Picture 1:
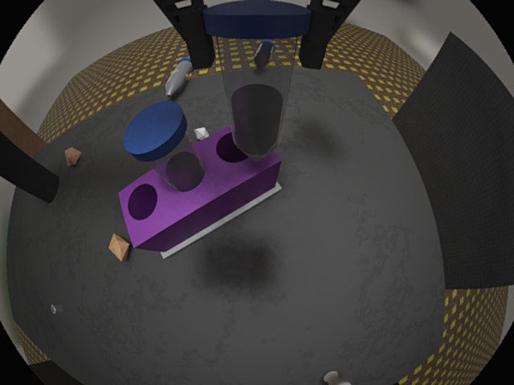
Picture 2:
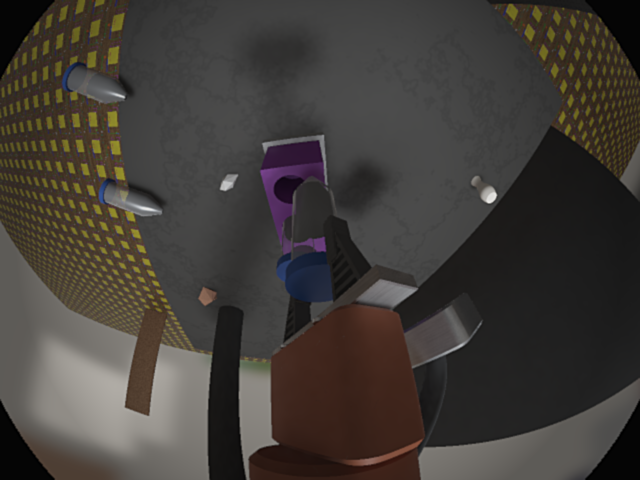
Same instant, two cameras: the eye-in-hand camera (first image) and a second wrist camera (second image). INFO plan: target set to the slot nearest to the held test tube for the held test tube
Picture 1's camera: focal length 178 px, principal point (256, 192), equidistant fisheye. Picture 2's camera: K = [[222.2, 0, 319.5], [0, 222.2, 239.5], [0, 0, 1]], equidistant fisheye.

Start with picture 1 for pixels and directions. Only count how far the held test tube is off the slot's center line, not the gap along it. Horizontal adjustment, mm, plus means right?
-15.5 mm

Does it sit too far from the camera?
No.

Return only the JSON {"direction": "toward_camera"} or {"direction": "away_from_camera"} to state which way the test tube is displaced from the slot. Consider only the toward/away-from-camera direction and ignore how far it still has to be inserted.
{"direction": "toward_camera"}

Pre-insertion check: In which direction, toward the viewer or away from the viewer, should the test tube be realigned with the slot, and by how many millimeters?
Away from the viewer, 13.0 mm
